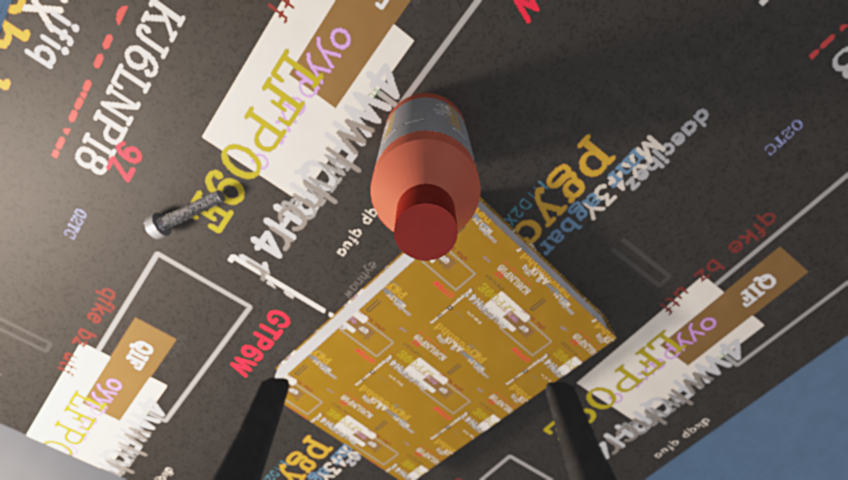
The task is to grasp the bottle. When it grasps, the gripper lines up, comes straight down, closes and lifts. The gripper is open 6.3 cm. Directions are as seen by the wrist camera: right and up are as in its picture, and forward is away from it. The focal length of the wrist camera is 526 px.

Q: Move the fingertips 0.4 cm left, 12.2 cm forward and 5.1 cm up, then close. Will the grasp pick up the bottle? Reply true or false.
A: true
